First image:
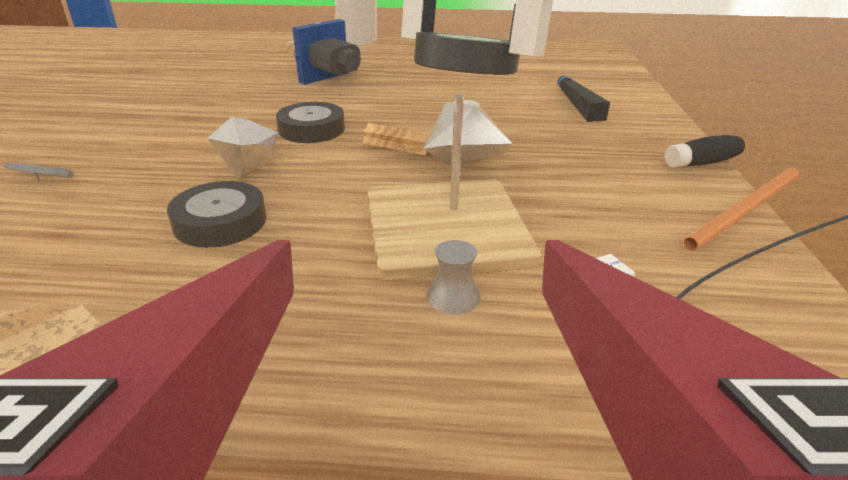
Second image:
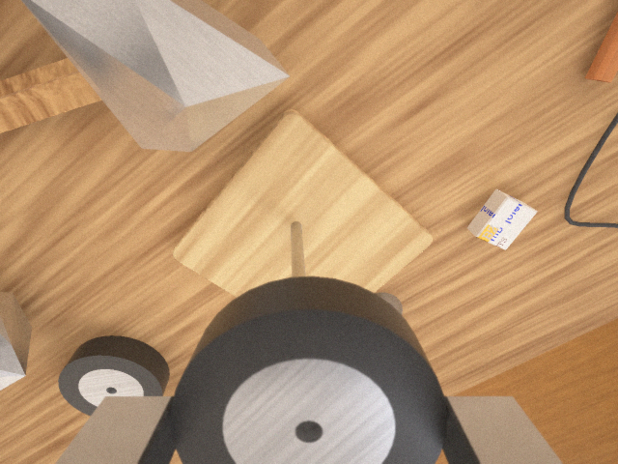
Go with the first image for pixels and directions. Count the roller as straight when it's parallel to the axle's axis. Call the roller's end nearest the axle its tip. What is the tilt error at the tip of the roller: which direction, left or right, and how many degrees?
Left, 3.9°

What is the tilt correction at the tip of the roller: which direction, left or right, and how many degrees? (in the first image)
Right, 3.9°

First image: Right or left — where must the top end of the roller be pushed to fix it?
It must be pushed to the left.

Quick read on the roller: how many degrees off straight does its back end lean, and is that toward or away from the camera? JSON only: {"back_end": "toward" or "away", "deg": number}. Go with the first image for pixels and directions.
{"back_end": "away", "deg": 10.8}

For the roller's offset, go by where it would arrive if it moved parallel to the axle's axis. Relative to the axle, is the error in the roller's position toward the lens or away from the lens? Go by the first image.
Away from the lens

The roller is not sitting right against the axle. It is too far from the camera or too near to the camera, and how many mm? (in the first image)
Too far from the camera, by 1.3 mm.

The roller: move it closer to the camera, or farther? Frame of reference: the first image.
Closer

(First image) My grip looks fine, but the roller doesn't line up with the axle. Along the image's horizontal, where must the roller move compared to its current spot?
To the left of it.

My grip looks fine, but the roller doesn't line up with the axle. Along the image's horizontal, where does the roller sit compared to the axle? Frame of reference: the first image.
To the right of it.

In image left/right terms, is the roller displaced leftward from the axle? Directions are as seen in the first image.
No
